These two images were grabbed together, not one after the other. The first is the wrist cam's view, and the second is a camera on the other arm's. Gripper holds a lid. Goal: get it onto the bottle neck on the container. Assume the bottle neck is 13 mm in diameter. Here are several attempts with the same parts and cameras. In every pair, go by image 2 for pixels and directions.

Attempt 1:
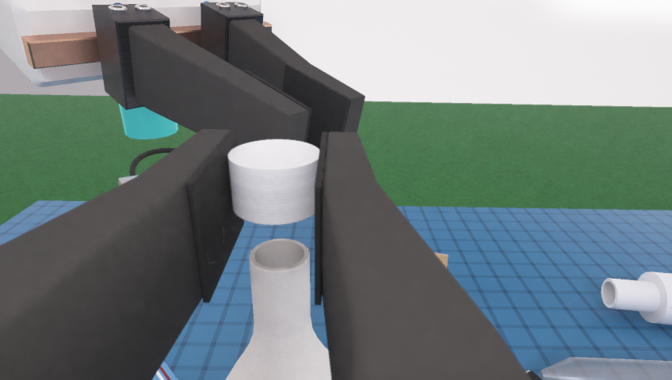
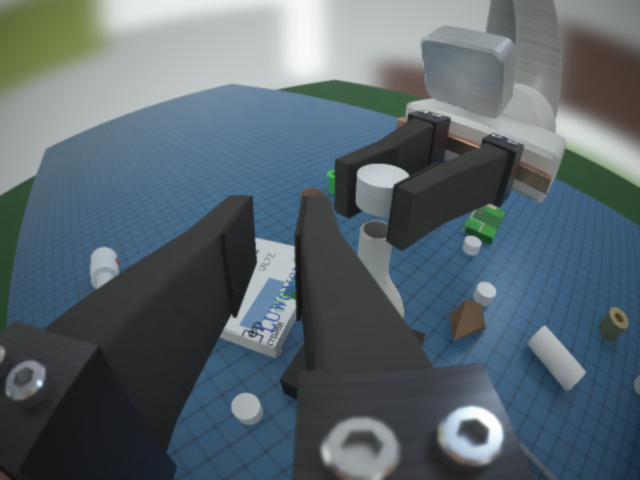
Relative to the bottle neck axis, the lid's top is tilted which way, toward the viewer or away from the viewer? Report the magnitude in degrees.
0 deg
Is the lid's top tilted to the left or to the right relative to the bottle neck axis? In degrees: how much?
0 deg
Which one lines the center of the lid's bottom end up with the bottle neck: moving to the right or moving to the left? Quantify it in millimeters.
0.0 mm
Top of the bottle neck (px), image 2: (377, 229)
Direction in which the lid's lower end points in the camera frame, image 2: [0.01, 0.78, 0.63]
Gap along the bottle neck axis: 11.7 mm

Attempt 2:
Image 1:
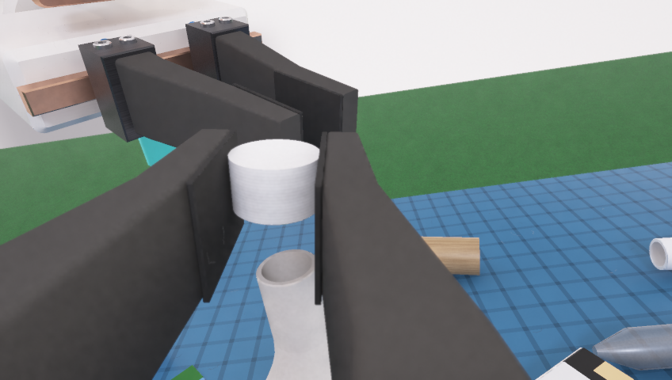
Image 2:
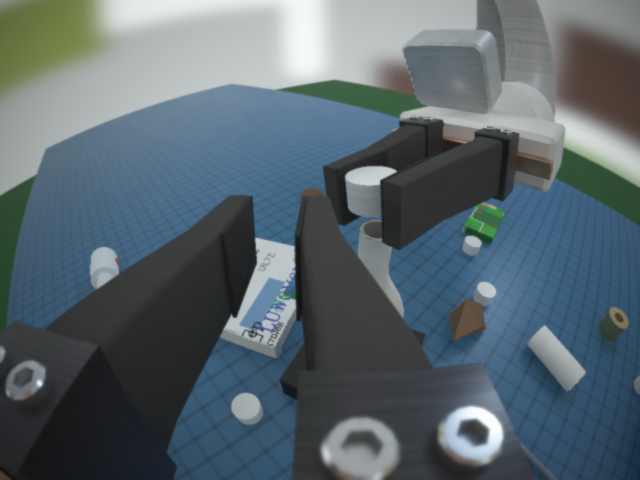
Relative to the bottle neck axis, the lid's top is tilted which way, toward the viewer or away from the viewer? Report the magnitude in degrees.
Away, 5 deg
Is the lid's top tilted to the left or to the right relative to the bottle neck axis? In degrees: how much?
Left, 8 deg
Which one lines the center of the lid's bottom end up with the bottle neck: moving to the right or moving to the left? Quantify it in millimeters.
Right, 2.3 mm
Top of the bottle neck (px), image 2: (377, 229)
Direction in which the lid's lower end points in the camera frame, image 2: [0.13, 0.84, 0.53]
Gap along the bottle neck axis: 12.3 mm

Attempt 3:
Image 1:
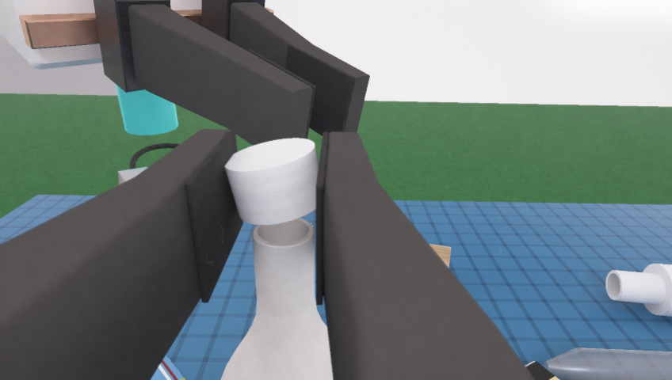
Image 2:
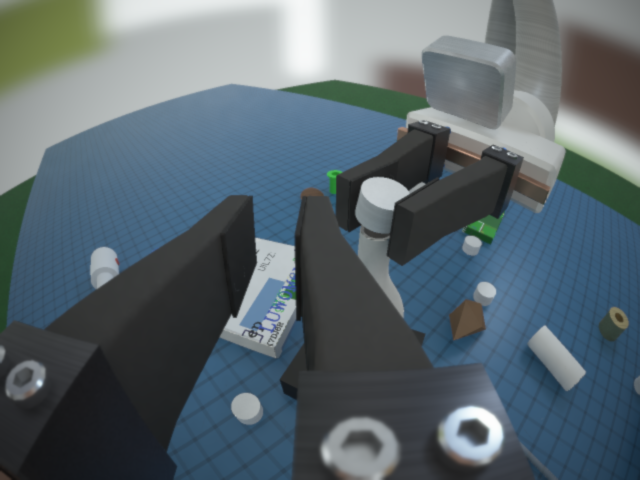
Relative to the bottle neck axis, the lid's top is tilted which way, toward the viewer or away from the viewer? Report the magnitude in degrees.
Toward, 7 deg
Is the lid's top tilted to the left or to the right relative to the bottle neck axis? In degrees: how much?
Right, 9 deg
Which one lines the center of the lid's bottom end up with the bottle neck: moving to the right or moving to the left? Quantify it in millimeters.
0.0 mm
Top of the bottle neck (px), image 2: (377, 229)
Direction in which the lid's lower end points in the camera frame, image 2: [-0.11, 0.67, 0.73]
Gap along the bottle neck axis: 6.0 mm

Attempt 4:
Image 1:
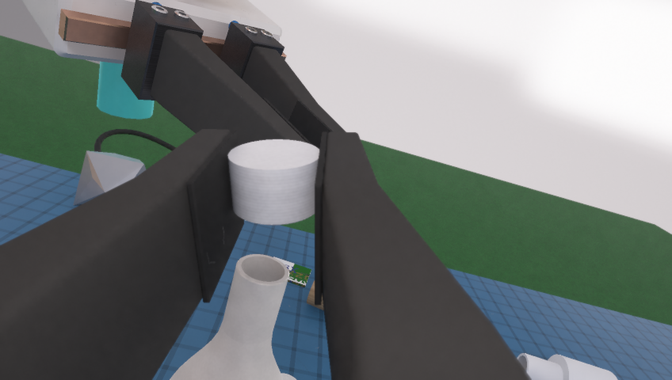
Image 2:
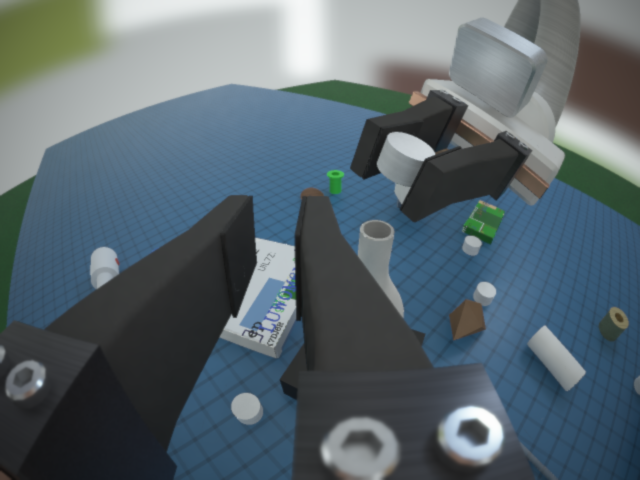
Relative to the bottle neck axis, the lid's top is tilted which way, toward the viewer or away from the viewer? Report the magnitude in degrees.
Toward, 5 deg
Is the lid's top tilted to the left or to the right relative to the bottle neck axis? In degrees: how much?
Right, 15 deg
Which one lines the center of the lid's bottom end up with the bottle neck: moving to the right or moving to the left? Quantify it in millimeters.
Left, 5.5 mm
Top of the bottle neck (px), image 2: (377, 229)
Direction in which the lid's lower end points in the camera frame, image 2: [-0.21, 0.65, 0.73]
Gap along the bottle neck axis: 21.2 mm

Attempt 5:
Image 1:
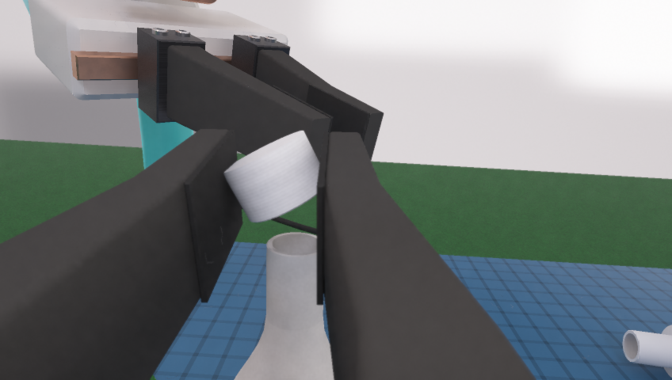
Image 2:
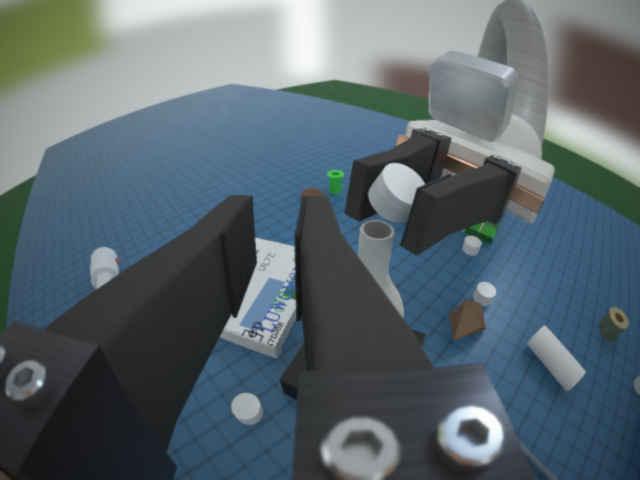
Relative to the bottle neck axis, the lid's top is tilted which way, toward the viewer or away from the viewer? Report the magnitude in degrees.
Toward, 16 deg
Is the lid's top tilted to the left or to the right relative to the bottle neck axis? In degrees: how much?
Right, 24 deg
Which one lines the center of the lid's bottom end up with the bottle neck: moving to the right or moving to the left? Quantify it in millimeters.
Left, 3.3 mm
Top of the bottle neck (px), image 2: (377, 229)
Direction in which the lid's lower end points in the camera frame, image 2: [-0.32, 0.47, 0.82]
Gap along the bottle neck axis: 11.1 mm

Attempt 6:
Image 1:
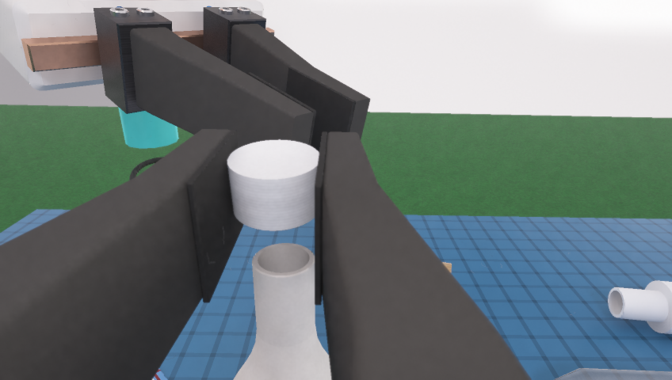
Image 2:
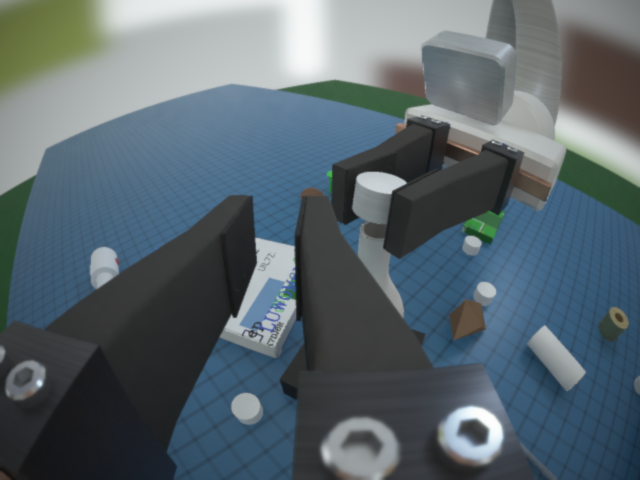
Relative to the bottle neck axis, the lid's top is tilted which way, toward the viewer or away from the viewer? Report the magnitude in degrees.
Away, 5 deg
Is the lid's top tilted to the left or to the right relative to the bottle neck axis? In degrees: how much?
Right, 4 deg
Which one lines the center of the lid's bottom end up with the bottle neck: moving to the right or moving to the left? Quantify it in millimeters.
Right, 0.7 mm
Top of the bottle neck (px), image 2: (377, 229)
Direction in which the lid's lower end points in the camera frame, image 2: [-0.08, 0.82, 0.57]
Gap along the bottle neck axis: 10.2 mm
